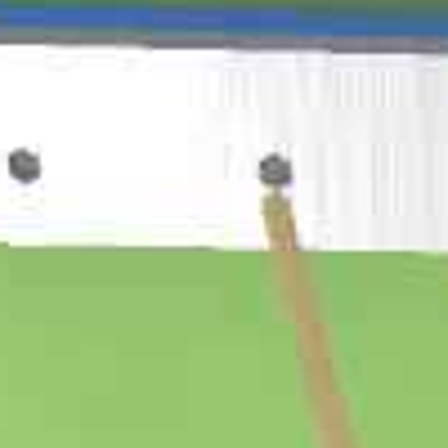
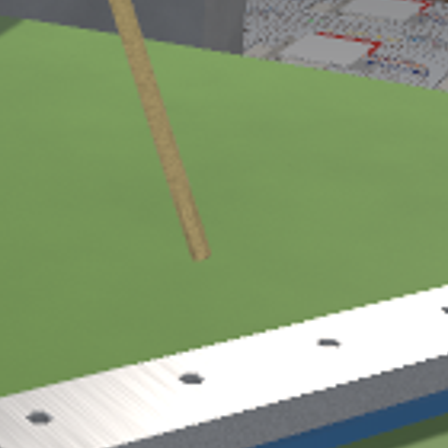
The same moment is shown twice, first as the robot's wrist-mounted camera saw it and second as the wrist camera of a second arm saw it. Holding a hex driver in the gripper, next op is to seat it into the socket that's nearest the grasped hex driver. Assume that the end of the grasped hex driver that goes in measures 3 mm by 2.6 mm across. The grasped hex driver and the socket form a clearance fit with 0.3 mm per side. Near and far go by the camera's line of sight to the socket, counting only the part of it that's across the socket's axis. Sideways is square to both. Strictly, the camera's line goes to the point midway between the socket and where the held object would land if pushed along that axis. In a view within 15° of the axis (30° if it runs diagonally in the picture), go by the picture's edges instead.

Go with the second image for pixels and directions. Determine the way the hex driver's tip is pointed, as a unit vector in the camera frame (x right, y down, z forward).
[0.28, 0.92, 0.28]
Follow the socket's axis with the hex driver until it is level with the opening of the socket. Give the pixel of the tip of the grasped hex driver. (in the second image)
(194, 392)
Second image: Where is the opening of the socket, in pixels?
(191, 378)
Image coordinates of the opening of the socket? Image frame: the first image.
(275, 172)
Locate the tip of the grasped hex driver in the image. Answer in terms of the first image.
(274, 202)
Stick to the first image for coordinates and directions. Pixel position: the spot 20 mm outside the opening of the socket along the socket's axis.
(256, 235)
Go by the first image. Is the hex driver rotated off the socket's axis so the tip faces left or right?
left
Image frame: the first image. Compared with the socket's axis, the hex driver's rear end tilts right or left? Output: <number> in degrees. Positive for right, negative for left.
18
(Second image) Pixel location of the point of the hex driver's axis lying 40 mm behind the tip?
(120, 1)
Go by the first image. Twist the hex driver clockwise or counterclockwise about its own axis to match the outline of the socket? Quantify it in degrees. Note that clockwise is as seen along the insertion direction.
Can't tell exactly from this view: somewhere between 26° clockwise and 12° counterclockwise. A closer look or another angle would help.
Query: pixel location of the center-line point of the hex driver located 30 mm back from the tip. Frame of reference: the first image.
(324, 398)
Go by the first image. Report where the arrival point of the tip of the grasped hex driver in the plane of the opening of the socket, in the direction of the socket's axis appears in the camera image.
(295, 134)
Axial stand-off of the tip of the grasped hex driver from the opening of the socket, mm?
22.4 mm
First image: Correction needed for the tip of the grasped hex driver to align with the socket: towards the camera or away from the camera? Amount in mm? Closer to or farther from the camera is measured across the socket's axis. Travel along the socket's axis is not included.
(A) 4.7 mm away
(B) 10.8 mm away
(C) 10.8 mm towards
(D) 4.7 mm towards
A
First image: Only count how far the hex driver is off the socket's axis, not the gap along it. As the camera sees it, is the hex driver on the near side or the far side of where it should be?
the near side
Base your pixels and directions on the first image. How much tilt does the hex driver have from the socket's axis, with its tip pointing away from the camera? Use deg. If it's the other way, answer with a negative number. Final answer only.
-12
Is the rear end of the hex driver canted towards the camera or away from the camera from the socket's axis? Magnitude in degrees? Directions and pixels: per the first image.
away, 12°
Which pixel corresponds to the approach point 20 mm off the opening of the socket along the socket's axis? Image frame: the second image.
(198, 260)
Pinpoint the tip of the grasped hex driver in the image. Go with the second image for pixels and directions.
(202, 258)
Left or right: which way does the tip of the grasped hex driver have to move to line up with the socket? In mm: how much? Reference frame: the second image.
left, 0.5 mm
